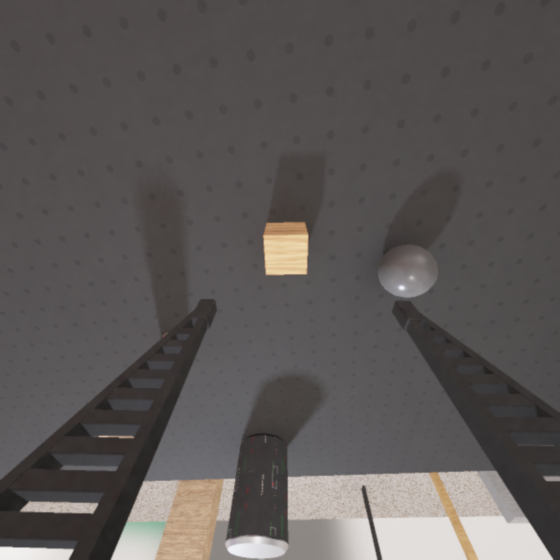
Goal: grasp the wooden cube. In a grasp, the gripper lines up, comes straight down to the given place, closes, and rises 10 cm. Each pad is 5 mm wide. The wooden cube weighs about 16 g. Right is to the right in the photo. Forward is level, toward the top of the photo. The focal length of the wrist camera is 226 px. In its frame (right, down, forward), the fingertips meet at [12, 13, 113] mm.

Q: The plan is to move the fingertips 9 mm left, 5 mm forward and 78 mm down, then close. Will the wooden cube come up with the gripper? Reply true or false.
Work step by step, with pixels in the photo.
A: Open fingertips: [230, 240] and [342, 240]
Their height above the table: 9 mm
Way in: clear.
The fingers overlap it by 21 mm from their tips.
Width at the pads: 29 mm
Once gripped, the pads press on it head-on.
Weight: about 16 g
Center of mass: [285, 247], 4 mm horizontally from the middle of where it's gripped
The pads can hold that.
Answer: true
